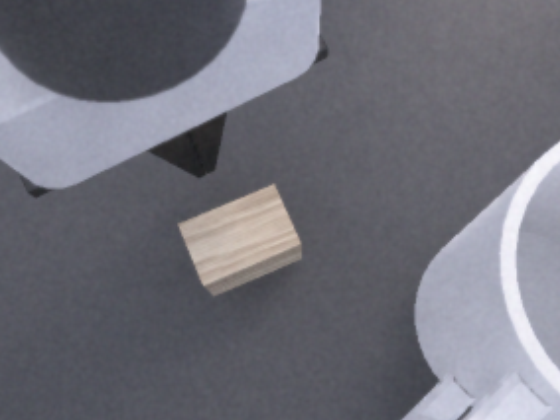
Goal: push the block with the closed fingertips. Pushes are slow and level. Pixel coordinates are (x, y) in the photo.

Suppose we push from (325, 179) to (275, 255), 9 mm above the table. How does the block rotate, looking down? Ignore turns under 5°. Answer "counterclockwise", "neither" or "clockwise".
clockwise
